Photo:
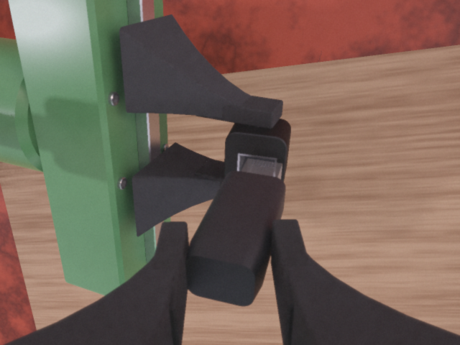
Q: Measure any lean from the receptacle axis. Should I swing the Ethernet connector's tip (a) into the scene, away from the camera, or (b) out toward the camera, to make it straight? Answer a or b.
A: a
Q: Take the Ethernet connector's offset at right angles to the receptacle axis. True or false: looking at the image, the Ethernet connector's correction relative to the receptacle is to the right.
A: False
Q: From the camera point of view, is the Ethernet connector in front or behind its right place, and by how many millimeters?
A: In front, 1.1 mm
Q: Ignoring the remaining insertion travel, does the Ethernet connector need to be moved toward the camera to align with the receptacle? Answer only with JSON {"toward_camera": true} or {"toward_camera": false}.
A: {"toward_camera": false}
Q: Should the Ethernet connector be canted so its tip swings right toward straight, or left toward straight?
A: Left
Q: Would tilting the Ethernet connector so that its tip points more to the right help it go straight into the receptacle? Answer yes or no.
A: no
